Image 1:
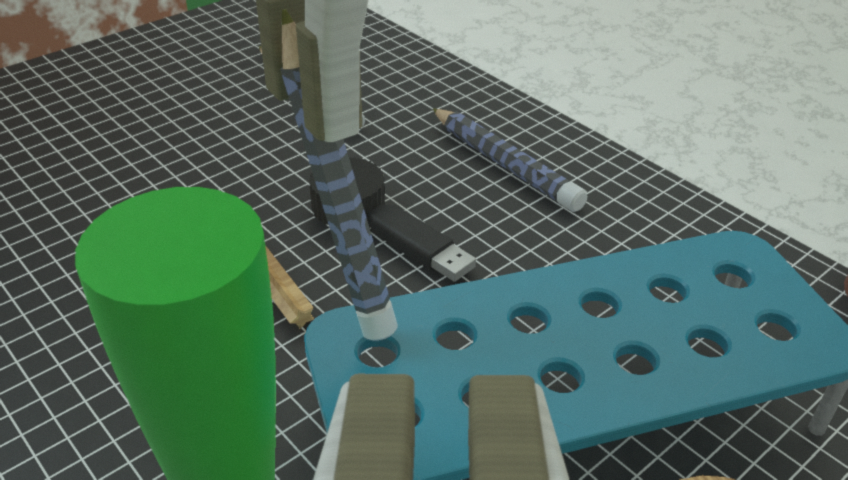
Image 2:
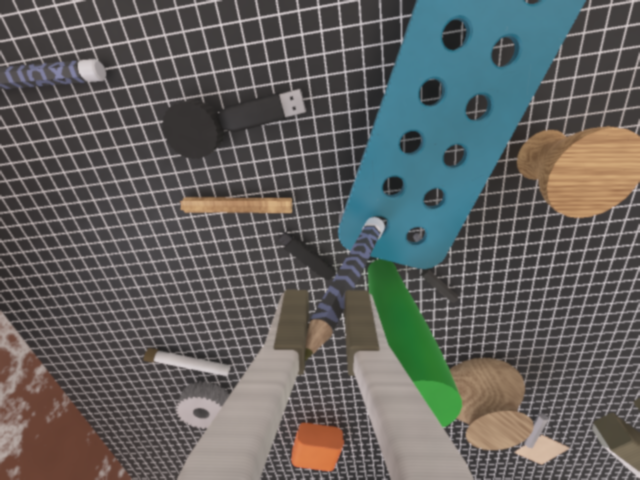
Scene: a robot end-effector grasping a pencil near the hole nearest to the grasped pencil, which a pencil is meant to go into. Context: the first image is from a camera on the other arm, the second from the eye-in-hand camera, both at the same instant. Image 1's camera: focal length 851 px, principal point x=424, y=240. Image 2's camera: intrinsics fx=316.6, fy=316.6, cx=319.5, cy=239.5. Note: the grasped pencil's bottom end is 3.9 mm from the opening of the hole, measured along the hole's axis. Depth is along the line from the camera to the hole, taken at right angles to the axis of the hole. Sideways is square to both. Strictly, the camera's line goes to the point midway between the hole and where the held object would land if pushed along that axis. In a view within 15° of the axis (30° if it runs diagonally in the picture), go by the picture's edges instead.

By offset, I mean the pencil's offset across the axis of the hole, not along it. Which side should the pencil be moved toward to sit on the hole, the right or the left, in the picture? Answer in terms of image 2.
right
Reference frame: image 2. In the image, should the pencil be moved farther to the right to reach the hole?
Yes
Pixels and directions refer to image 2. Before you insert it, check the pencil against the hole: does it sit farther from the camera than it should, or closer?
Closer
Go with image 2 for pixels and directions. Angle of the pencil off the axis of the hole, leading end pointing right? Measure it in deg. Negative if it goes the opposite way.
21
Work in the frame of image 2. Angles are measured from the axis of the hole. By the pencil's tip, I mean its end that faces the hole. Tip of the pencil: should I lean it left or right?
Left.
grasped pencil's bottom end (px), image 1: x=381, y=332
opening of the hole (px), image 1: x=377, y=349
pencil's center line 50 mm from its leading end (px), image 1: x=332, y=172
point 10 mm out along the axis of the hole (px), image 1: x=376, y=325
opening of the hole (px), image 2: x=377, y=226
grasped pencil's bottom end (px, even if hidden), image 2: x=375, y=225
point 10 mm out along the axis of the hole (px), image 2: x=380, y=234
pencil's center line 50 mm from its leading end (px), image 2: x=347, y=278
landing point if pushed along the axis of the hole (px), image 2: x=374, y=222
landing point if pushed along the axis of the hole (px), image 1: x=381, y=341
